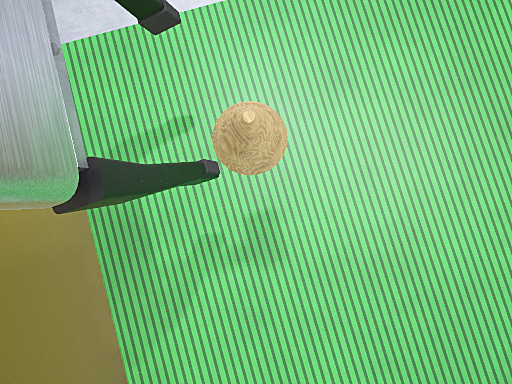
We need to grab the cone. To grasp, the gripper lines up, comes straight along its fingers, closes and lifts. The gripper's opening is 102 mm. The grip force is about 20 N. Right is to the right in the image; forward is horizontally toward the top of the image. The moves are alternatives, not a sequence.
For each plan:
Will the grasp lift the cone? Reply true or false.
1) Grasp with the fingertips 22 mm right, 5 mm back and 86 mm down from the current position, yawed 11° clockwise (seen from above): false
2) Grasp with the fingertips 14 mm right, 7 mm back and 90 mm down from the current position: false
